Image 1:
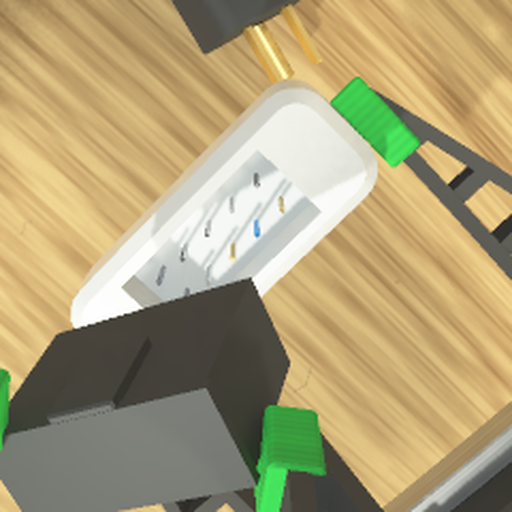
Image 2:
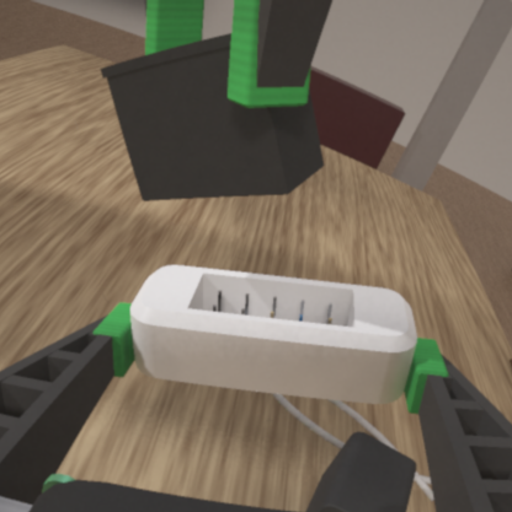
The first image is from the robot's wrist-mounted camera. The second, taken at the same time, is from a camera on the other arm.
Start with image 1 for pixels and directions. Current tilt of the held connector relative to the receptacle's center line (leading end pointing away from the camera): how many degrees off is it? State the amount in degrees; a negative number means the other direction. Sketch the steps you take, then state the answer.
Leading end at (170, 346)
20 mm back along its center line: (128, 428)
If it were straight, that would be at (159, 404)
The difference has a component of 30.7 px away from the camera
At about 6.88 px/mm, that's 30.7 / 6.88 = 4.5 mm
Its rear end leans asin(4.5 / 20) = 13° that way, so its leading end points towards the camera
Answer: -13

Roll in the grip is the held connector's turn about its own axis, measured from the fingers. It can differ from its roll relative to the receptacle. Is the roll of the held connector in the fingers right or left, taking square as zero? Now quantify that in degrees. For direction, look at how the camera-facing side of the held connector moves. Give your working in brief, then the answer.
Across its leading end, its midline runs from (149, 305) to (191, 385)
Square in the fingers, that would run from (175, 305) to (166, 385)
So it's rolled about 32° left
Answer: 32° left

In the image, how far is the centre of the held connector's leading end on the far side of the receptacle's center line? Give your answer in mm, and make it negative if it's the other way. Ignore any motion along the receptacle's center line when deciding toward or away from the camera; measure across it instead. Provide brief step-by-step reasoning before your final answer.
Image 1: leading end at (170, 346), receptacle at (219, 250)
Image 2: leading end at (230, 183), receptacle at (274, 298)
Let g be the gap along the axis, d the offset away from image 1's camera, and s the offset to the right in image 1
s ≈ -5.4 mm
In image 1 it looks 14.8 mm out along the axis: 0.28 g + 0.96 d + 0.06 s = 14.8
In image 2 it looks 20.8 mm out along the axis: 0.85 g - 0.28 d - 0.44 s = 20.8
Solving: g = 24.5 mm, d = 8.6 mm
Answer: 8.6

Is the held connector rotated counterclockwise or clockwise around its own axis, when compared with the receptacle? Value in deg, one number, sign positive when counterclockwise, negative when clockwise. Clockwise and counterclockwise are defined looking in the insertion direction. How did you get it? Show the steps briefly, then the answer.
Across its leading end, its midline runs from (149, 305) to (191, 385)
Matched to the receptacle, that would run from (134, 313) to (205, 378)
So it's rolled about 23° clockwise
Answer: -23

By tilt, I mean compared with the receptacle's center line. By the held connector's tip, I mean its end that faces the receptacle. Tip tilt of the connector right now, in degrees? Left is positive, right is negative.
-10°
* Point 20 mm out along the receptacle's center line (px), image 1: (216, 287)
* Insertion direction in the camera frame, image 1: [0.05, -0.37, 0.93]
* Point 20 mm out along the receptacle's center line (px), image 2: (281, 209)
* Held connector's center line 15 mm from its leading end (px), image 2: (210, 107)
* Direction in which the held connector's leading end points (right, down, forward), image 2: [0.19, 0.86, 0.48]
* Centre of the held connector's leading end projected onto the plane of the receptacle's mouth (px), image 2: (225, 294)
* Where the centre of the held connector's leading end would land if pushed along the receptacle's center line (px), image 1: (181, 293)
